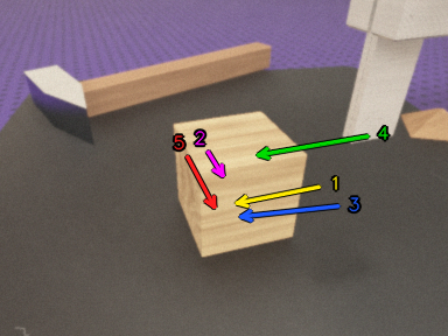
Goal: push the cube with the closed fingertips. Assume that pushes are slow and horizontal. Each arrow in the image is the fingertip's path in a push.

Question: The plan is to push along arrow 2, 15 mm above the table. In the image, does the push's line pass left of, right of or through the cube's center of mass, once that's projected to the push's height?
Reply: Through it

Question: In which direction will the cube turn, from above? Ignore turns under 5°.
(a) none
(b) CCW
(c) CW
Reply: a
